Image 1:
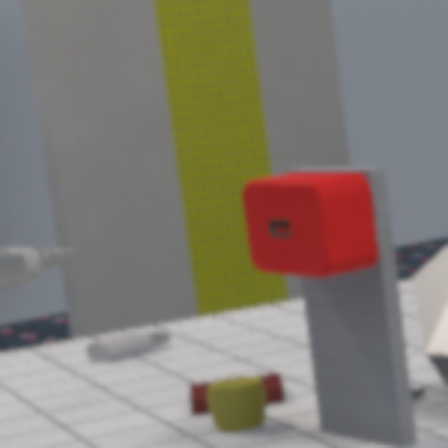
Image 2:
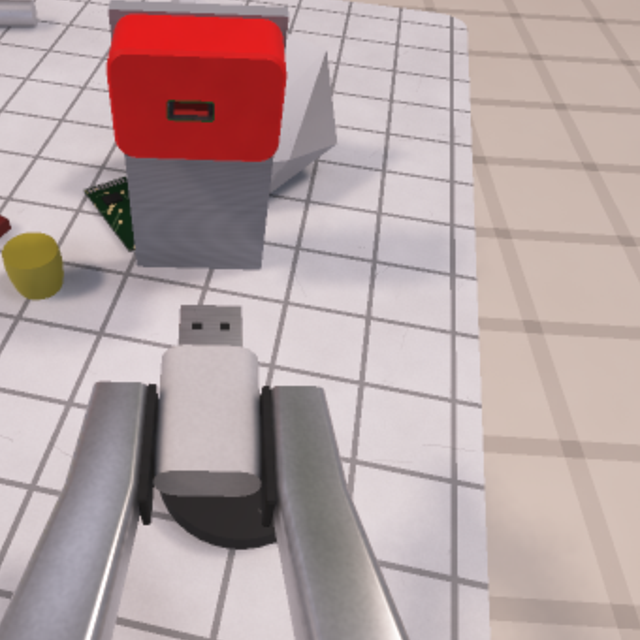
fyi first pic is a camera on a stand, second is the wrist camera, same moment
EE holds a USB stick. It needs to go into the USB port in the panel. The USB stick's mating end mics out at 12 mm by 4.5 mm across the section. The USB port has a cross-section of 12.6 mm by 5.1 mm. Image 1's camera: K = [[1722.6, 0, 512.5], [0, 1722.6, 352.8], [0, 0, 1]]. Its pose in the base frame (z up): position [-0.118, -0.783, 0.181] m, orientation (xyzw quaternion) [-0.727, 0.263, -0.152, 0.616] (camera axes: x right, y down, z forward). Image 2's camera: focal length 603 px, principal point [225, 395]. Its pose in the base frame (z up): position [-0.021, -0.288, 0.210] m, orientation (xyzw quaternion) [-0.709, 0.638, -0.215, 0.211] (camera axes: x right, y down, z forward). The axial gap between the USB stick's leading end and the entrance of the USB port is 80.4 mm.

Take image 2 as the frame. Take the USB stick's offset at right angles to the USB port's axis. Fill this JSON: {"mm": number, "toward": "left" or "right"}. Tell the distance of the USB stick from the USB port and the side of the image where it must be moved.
{"mm": 7, "toward": "left"}
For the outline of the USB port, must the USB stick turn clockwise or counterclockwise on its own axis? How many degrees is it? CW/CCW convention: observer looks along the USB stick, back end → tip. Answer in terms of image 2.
0°
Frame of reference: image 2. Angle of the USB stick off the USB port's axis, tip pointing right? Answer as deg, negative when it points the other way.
0
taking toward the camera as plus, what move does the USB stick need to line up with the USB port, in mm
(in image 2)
-5 mm
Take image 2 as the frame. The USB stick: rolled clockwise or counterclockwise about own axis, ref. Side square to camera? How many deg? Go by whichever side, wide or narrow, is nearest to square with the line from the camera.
0°
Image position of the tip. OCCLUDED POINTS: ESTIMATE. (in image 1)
[65, 255]
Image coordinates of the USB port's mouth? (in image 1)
[279, 228]
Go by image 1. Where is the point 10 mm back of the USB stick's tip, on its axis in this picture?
[34, 261]
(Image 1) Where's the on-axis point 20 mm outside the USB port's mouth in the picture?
[228, 238]
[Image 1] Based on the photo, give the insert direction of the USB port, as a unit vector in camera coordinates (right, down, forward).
[0.76, -0.20, 0.62]
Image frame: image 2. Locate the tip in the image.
[211, 312]
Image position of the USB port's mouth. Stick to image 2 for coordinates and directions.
[190, 111]
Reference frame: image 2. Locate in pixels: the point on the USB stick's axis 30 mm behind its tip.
[208, 443]
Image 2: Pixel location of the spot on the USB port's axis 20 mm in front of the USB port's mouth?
[187, 153]
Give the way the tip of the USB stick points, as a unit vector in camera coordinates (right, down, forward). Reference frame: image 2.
[0.00, -0.82, 0.57]
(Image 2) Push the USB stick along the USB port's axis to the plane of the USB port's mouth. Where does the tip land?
[216, 95]
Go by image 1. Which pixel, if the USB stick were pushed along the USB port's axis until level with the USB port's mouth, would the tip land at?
[289, 214]
